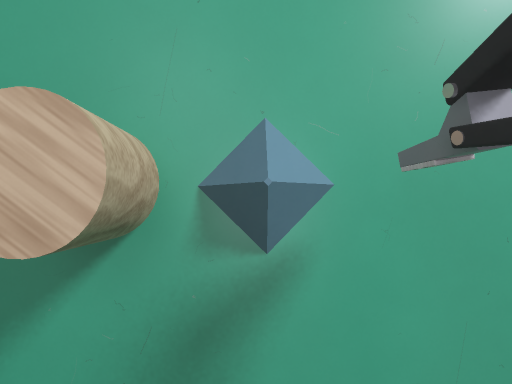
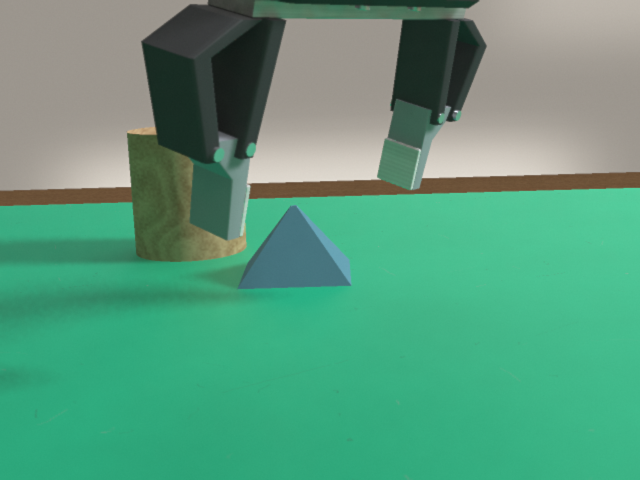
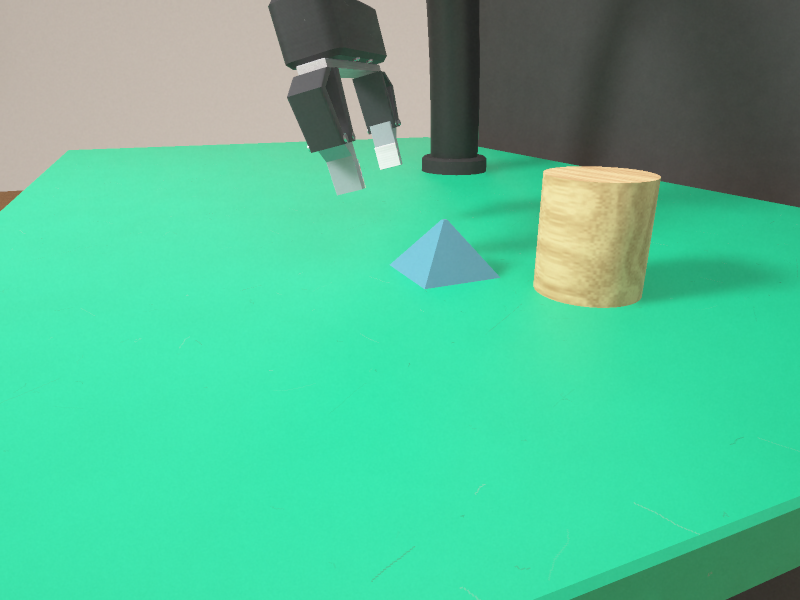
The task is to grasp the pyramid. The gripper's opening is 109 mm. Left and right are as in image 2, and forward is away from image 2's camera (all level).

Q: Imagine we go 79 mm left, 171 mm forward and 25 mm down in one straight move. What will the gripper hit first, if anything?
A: Nothing
